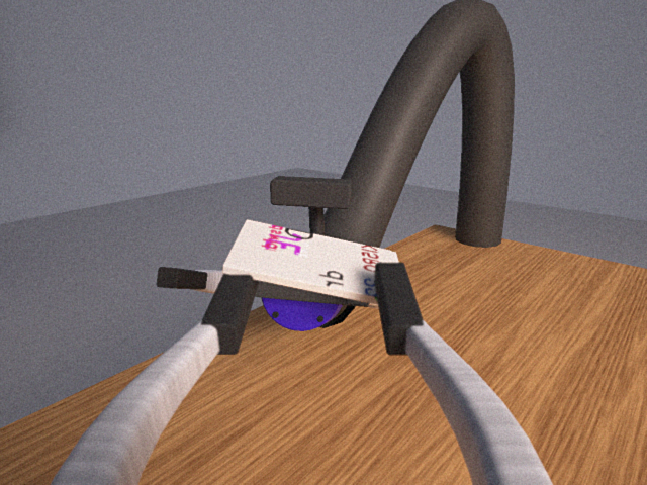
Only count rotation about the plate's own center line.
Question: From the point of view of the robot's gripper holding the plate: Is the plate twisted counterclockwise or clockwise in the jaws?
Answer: clockwise
